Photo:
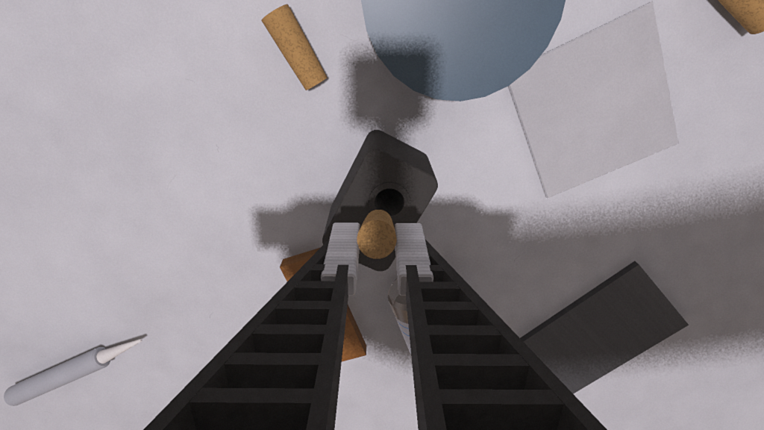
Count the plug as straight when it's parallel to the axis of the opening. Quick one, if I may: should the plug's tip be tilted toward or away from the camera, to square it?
Toward
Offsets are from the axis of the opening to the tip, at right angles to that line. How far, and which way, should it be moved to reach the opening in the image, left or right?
4.8 mm right
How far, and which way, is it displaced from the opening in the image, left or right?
4.8 mm left
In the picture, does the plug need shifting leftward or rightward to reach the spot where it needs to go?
It needs shifting rightward.
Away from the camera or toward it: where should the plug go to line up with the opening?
Toward it
